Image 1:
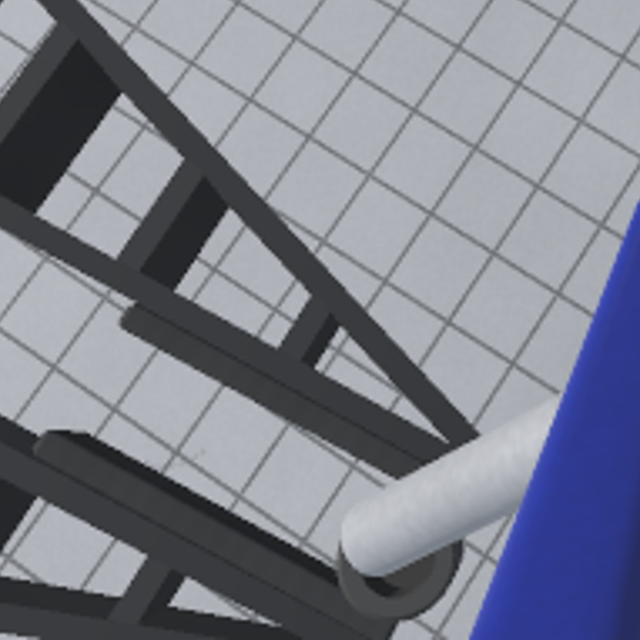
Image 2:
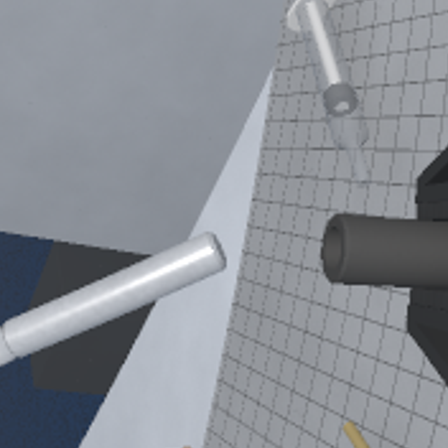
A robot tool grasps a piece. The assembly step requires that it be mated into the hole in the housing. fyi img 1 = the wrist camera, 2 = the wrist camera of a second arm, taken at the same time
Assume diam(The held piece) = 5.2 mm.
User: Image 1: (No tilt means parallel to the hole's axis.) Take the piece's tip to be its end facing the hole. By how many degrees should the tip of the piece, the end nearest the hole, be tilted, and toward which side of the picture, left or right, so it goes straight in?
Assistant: 32° to the right

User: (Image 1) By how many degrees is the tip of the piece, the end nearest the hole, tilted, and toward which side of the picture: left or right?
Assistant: 32° to the left

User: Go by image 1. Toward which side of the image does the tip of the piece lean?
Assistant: Left

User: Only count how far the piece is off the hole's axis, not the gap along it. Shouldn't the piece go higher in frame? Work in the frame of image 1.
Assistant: No

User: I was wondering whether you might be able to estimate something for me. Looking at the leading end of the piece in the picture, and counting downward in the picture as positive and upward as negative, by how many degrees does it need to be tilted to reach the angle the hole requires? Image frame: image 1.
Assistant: -15°

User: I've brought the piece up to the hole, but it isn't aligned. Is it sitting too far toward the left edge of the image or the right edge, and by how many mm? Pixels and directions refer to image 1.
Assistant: The left edge, 1 mm

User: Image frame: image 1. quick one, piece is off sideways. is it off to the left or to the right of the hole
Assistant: to the left

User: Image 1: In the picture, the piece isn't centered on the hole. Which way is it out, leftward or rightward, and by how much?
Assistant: Leftward, 1 mm
